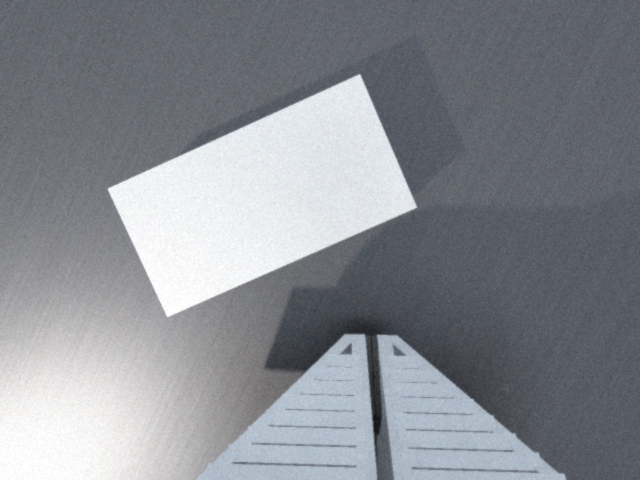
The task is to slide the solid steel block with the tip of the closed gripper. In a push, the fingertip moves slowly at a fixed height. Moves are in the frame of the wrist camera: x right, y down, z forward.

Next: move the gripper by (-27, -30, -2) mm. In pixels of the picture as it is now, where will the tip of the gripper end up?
(254, 217)

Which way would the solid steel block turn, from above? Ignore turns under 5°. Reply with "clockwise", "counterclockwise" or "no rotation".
clockwise

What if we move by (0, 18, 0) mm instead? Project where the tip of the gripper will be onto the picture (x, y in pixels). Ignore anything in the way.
(369, 423)
